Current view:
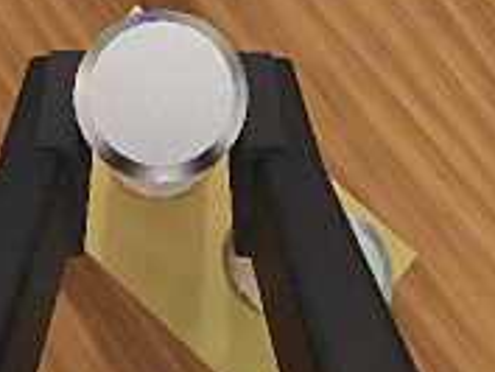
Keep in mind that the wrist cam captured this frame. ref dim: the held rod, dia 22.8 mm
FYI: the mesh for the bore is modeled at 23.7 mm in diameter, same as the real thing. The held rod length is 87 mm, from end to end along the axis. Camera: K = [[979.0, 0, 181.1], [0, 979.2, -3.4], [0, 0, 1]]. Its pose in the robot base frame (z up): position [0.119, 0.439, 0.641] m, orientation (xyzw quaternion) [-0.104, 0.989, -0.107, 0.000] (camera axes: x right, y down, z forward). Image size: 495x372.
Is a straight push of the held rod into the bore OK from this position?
Yes. It's lined up and straight, so push it straight in.

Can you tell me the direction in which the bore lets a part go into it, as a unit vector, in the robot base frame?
[0.00, 0.00, -1.00]

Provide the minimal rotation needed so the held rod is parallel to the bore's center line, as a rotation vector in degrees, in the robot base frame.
[-1, 0, 0]

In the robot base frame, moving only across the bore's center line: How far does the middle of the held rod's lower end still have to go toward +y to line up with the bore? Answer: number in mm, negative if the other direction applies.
0.0
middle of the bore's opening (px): [160, 148]
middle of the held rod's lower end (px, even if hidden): [160, 144]
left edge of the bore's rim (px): [109, 148]
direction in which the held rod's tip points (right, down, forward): [-0.02, 0.22, 0.97]

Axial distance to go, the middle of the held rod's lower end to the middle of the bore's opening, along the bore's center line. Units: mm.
Hard to tell when looking along the axis: roughly 0 to 19 mm. A side view would help.
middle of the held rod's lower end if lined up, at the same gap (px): [160, 144]
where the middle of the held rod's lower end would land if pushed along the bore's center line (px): [160, 148]
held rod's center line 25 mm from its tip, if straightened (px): [160, 135]
